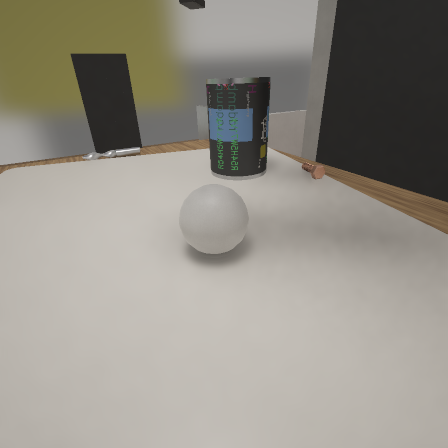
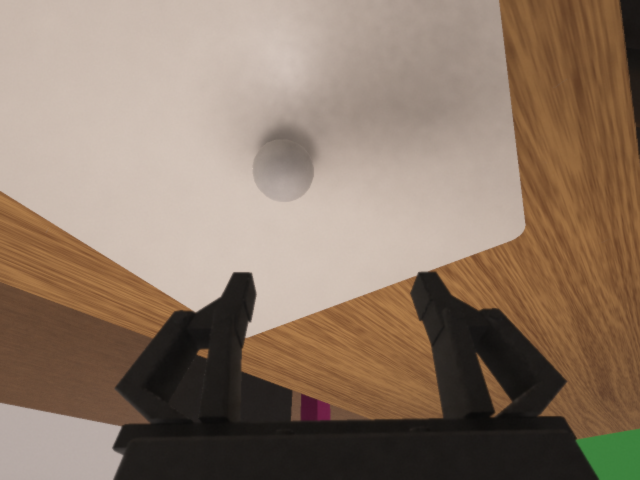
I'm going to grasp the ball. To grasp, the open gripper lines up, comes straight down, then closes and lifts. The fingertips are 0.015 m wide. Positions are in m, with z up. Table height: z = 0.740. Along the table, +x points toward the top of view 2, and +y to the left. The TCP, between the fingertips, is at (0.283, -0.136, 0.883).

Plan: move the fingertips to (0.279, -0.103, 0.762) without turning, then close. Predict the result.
It's held firmly, and lifts cleanly.

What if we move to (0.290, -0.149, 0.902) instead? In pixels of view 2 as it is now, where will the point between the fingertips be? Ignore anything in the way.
(371, 309)

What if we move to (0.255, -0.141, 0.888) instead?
(342, 325)

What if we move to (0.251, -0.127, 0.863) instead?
(314, 292)

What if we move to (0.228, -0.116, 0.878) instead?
(297, 336)

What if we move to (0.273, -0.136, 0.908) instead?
(337, 347)

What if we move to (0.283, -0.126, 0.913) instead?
(311, 348)

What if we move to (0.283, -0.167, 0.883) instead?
(402, 282)

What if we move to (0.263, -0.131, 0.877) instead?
(322, 299)
